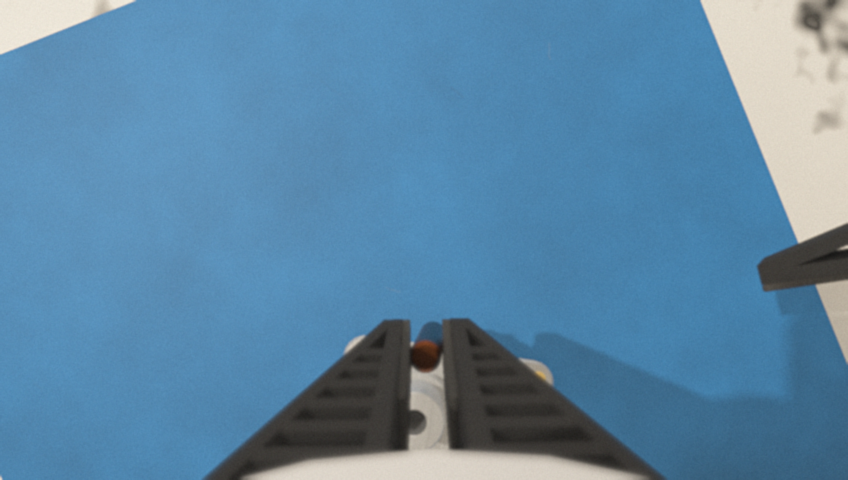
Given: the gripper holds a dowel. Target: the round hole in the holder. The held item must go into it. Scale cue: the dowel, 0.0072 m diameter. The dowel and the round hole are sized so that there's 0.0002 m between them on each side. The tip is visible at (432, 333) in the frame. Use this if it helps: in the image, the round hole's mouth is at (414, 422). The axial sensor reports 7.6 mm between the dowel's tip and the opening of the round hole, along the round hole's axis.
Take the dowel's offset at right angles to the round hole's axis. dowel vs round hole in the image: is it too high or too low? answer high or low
high
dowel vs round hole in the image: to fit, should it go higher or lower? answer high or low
low
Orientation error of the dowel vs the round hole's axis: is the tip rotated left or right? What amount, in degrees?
Right, 3°
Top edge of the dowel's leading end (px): (432, 324)
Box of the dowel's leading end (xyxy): [423, 324, 442, 343]
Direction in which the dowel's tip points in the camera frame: [0.06, 0.01, 1.00]
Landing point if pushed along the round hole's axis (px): (432, 330)
